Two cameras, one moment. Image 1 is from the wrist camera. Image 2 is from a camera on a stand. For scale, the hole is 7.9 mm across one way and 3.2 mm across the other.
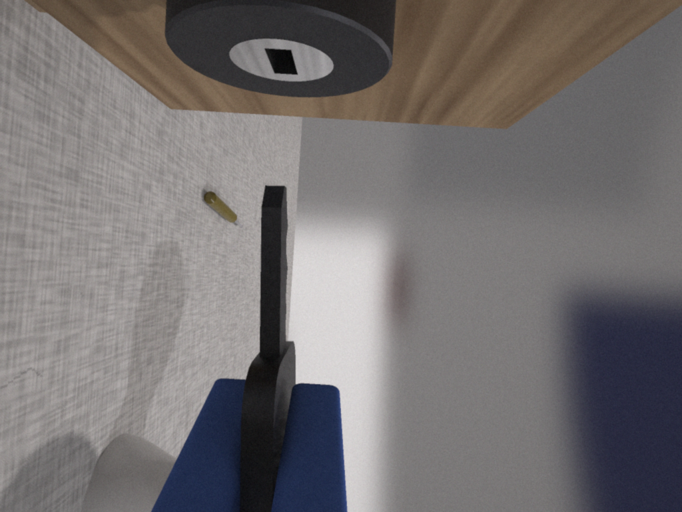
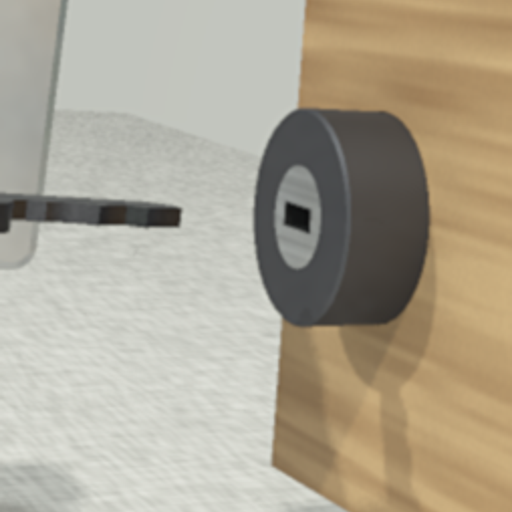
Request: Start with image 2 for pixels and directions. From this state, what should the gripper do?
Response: Tilt the held part's rear end 3° toward the bottom of the picture, pivoting on its leading end. Move the held part 1 mm further from the camera. Then push it straight in.
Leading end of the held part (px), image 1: (276, 186)
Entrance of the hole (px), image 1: (282, 62)
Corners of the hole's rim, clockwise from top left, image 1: (264, 47), (291, 49), (298, 74), (274, 73)
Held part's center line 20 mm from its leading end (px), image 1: (274, 339)
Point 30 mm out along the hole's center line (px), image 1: (269, 296)
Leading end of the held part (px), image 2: (178, 216)
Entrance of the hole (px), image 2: (297, 217)
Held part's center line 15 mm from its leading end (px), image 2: (51, 209)
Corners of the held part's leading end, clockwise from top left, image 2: (175, 205), (182, 207), (180, 228), (173, 225)
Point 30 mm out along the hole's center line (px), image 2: (56, 215)
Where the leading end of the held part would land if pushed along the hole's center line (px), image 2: (299, 217)
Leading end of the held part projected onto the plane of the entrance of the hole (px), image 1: (283, 64)
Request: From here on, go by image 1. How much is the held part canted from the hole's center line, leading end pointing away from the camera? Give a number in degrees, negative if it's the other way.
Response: 1
